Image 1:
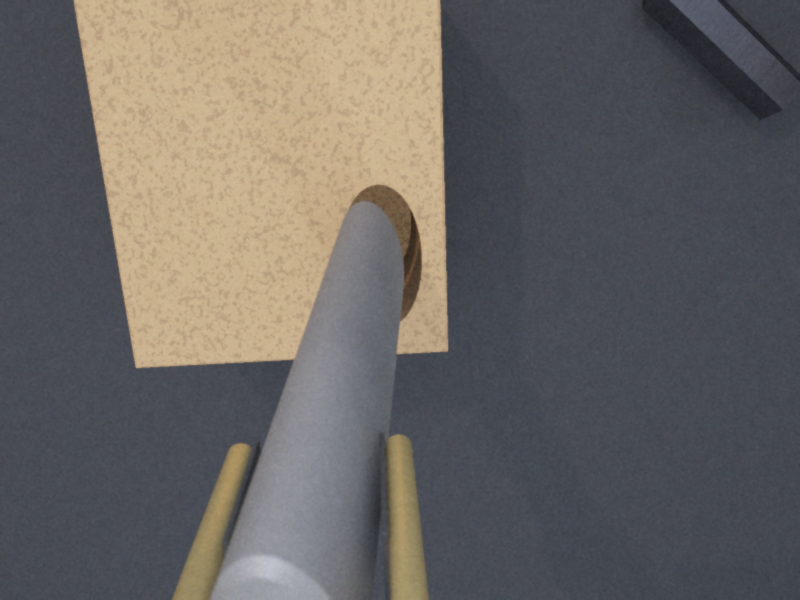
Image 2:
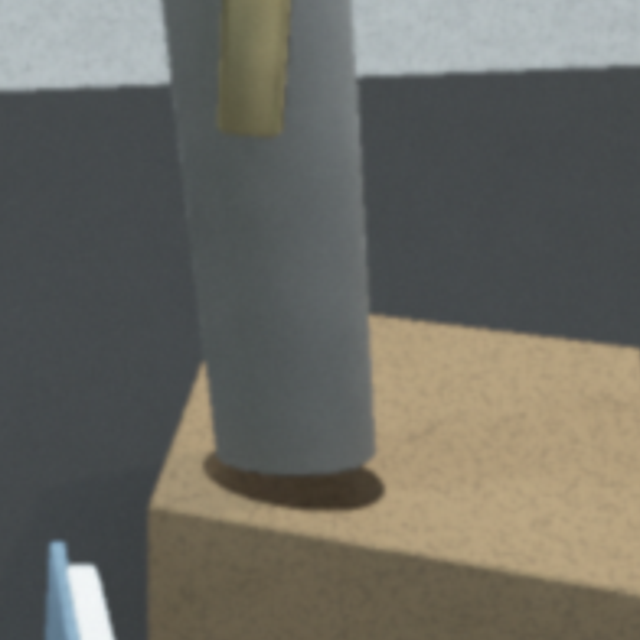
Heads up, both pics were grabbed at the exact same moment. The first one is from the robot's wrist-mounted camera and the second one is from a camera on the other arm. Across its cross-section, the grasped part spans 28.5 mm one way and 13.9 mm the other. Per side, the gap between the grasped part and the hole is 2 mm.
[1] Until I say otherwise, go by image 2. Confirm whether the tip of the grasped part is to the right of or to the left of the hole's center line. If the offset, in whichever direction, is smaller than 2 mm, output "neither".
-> neither
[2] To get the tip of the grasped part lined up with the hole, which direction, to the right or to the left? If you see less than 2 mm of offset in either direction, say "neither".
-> neither
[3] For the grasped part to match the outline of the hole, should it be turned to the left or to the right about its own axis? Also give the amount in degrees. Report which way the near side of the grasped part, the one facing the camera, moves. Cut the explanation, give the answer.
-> 4° left
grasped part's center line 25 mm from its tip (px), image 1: [360, 316]
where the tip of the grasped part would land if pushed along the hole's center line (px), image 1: [371, 259]
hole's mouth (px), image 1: [381, 258]
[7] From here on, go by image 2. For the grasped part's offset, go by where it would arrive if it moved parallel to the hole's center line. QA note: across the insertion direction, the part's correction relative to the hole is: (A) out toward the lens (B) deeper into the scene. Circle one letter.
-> A
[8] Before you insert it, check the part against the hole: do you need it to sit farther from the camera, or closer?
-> Closer
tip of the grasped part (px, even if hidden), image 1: [371, 262]
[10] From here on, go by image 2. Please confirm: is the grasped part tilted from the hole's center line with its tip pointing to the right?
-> yes
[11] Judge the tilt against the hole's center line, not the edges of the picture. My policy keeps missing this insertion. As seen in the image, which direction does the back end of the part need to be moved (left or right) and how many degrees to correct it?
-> Right, 8 degrees
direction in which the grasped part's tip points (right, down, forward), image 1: [0.05, -0.44, 0.89]
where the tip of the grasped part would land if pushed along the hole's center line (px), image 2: [293, 469]
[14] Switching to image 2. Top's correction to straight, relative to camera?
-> 6° toward the camera.
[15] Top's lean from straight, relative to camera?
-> 6° away from the camera.
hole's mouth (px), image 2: [292, 476]
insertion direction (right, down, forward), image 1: [-0.03, -0.30, 0.95]
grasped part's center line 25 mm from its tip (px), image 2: [284, 336]
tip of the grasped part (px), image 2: [294, 458]
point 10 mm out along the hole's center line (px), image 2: [296, 433]
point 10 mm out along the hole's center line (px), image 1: [382, 270]
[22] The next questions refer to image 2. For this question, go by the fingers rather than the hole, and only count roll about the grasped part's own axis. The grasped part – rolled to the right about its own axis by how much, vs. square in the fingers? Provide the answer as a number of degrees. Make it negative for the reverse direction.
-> 4
